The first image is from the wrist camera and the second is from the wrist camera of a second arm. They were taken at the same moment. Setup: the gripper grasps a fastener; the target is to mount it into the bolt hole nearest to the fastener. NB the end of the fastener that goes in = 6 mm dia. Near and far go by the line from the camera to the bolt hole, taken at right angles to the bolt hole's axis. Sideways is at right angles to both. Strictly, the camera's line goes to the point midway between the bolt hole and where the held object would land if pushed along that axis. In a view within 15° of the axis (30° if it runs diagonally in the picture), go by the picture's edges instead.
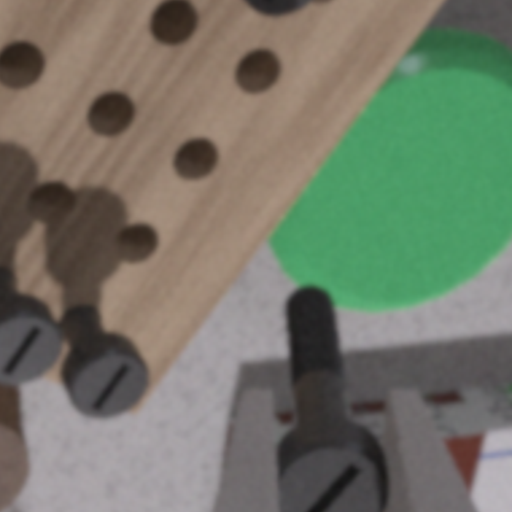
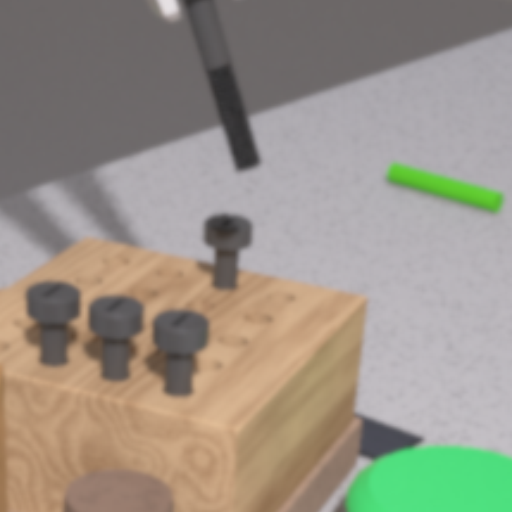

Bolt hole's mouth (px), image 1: (196, 159)
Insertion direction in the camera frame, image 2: [-0.06, 0.82, 0.57]
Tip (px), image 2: (248, 166)
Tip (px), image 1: (309, 306)
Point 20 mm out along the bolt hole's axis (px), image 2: (238, 253)
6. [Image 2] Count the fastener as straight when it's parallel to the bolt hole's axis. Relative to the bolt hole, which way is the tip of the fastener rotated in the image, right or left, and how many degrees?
Right, 21 degrees
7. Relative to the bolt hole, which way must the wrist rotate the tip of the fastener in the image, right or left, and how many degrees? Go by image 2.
Left, 21 degrees
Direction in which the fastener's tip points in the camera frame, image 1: [0.00, -0.50, 0.87]
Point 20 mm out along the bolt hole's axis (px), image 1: (246, 233)
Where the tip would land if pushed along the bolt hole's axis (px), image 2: (237, 339)
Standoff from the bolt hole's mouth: 38 mm
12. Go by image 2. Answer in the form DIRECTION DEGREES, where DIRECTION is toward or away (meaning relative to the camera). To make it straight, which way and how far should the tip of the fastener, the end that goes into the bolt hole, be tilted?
away 3
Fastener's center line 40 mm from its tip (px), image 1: (330, 492)
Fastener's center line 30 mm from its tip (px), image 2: (204, 18)
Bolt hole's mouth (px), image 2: (233, 340)
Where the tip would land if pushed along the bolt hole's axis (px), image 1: (203, 153)
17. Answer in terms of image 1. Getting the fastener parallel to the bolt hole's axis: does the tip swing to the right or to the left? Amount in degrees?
Left, 12°
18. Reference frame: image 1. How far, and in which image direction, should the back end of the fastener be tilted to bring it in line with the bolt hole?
12° to the right
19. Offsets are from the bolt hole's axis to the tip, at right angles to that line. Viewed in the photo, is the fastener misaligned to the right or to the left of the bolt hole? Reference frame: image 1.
Right
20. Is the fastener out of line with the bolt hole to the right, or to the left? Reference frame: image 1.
right
